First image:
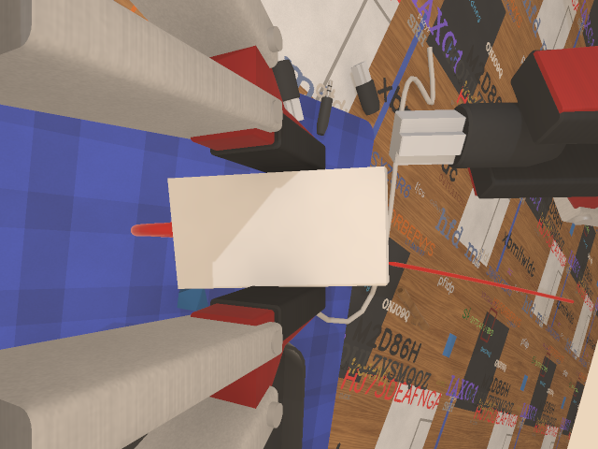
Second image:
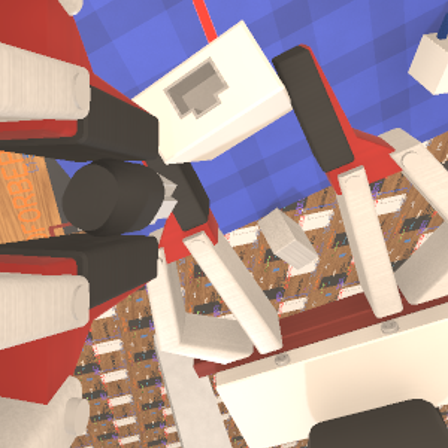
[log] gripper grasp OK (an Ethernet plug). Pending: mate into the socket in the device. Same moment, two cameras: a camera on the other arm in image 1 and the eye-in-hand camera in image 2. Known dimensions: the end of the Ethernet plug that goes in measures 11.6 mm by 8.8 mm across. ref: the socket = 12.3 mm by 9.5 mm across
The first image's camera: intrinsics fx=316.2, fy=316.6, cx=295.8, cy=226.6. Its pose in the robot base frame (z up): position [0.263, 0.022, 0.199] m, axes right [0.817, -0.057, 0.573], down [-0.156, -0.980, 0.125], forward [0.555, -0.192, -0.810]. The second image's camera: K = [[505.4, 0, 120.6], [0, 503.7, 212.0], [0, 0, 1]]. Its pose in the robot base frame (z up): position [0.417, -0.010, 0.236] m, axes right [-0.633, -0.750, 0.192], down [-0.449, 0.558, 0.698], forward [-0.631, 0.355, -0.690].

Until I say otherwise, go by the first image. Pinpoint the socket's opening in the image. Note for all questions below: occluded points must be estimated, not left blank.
[381, 220]
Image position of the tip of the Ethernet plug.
[394, 138]
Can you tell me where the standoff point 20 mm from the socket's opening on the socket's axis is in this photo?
[447, 218]
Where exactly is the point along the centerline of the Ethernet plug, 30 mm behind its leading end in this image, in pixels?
[514, 135]
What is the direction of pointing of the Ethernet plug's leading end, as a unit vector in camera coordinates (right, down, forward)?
[-1.00, 0.02, 0.02]
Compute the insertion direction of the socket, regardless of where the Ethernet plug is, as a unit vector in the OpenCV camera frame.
[-0.99, 0.04, 0.11]
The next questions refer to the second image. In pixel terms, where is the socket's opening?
[195, 88]
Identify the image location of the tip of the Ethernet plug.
[155, 198]
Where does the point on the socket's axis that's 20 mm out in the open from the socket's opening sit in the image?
[174, 77]
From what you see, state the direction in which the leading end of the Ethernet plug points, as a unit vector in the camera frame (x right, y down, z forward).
[0.37, -0.03, 0.93]
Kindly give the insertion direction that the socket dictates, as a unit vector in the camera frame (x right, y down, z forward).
[0.35, -0.12, 0.93]
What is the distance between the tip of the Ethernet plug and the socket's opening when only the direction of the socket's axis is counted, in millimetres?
1 mm
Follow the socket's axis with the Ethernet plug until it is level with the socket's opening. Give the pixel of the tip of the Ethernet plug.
[156, 197]
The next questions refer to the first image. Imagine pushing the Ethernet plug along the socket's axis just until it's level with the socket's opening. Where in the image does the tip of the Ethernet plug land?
[391, 138]
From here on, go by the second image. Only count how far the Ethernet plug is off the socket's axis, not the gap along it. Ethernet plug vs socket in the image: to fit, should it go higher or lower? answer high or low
high
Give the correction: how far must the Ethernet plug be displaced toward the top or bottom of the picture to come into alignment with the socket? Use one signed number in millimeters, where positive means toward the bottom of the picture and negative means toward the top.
-27 mm
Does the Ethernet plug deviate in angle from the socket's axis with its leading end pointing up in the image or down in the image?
down
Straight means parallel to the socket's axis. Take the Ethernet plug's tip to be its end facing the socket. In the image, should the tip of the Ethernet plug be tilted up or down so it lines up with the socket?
up
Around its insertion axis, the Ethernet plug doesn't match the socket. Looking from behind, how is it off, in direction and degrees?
Counter-clockwise by 28°
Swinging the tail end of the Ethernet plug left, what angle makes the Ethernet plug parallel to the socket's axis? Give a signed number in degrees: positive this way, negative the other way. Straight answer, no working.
-1
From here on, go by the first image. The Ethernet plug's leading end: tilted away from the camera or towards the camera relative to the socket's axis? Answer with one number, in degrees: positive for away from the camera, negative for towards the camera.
-5
